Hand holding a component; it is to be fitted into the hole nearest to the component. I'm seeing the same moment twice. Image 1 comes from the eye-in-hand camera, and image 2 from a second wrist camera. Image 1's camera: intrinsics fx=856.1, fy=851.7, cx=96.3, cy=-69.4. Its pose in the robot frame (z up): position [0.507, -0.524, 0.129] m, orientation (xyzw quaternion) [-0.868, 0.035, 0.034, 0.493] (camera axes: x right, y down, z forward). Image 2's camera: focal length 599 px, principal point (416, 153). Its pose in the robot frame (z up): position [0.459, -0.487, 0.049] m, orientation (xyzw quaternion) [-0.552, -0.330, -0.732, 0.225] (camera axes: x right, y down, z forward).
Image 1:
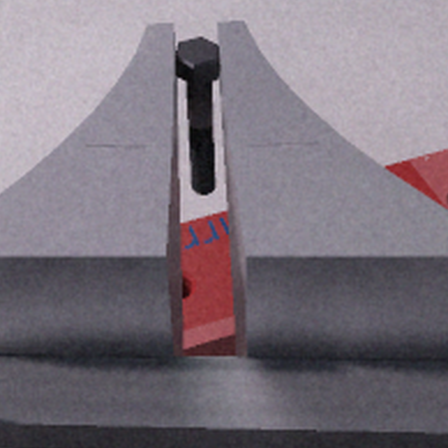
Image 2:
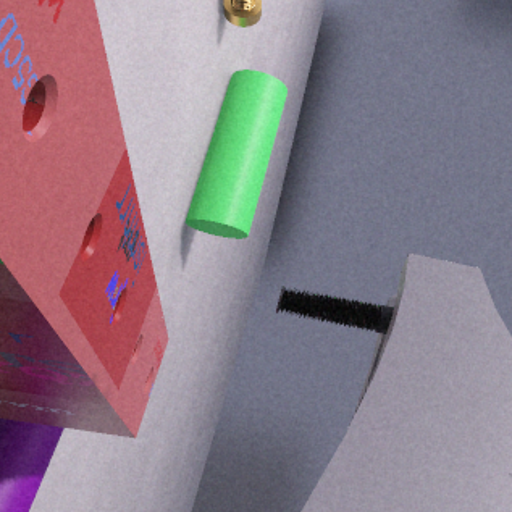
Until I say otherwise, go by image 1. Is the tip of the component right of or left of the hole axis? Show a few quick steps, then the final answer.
Tip at (203, 186), hole at (178, 285)
Gap along the axis ≈ 18.5 mm
Pushed straight in, it lands at (207, 285)
Its miss has a component of 29.0 px right
Scale that way ≈ 7.7 px/mm
Offset = 29.0 / 7.7 = 3.8 mm
Answer: Right
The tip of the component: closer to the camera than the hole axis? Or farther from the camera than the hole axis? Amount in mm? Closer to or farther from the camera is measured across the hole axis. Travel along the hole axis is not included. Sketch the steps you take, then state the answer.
Image 1: tip at (203, 186), hole at (178, 285)
Image 2: tip at (278, 299), hole at (92, 236)
Let g be the gap along the axis, d the offset away from image 1's camera, and s the offset to the right in image 1
s ≈ 3.8 mm
In image 1 it looks 10.8 mm out along the axis: 0.59 g + 0.8 d - 0.02 s = 10.8
In image 2 it looks 18.6 mm out along the axis: 0.96 g + 0.17 d + 0.21 s = 18.6
Solving: g = 18.6 mm, d = -0.1 mm
Answer: 0.1 mm closer
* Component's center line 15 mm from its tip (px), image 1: (199, 91)
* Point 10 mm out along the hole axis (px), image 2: (198, 258)
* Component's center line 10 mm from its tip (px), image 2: (371, 317)
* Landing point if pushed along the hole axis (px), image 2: (92, 263)
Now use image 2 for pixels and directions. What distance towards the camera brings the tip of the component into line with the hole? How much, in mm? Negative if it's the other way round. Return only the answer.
2.9
